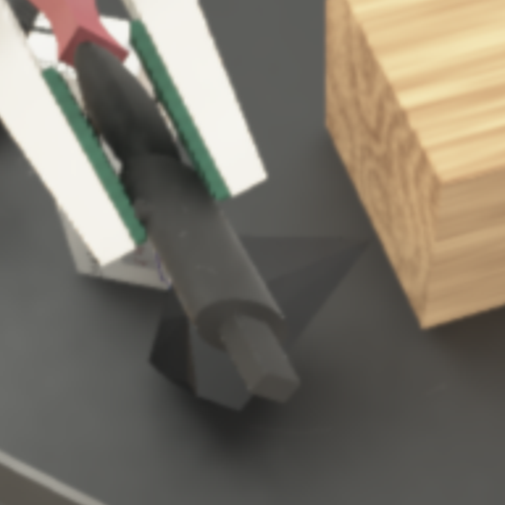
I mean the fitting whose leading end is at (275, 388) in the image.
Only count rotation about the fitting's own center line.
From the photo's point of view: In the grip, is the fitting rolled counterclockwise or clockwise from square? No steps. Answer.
Counterclockwise
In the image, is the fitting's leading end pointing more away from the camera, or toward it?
Toward
